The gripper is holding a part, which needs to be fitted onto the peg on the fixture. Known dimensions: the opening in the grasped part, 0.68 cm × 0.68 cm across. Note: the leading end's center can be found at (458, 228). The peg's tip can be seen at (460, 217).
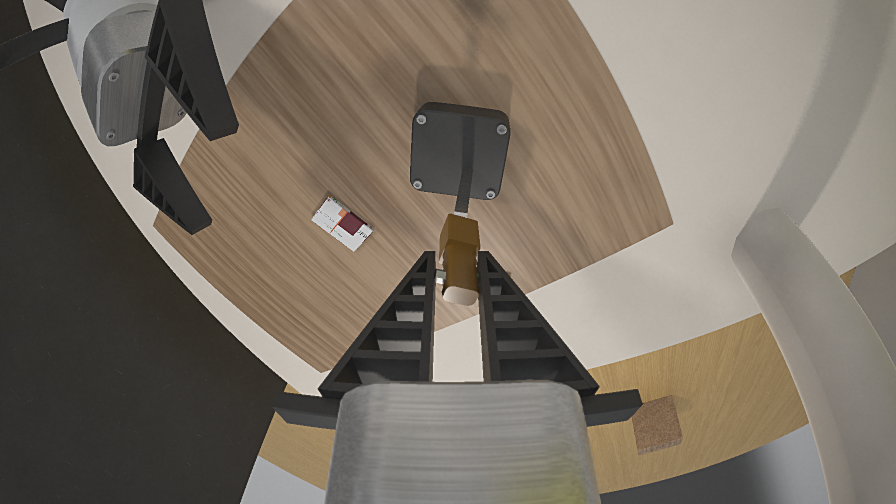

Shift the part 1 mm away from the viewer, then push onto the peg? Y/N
No. Swing the part's back end 7° to the left, pivoting on its leading end. Roll it 13° anticlockwise, as seen from its back end. Then make that move, and guide it straight on.
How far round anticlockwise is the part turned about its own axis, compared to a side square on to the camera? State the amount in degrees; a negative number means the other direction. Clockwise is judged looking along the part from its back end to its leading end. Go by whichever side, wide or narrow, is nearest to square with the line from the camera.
-20
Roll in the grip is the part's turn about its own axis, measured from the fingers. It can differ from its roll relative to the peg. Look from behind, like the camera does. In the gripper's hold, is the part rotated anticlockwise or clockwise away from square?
It's rotated clockwise by 18 degrees.
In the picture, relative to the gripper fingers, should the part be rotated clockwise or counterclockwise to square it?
It should be rotated counterclockwise.
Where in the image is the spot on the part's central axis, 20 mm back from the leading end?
(459, 258)
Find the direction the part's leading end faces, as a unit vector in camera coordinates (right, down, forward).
[0.00, -0.64, 0.77]
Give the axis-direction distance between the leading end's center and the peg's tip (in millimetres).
11 mm
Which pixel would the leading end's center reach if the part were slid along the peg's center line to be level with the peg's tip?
(460, 215)
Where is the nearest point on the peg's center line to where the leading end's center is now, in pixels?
(458, 231)
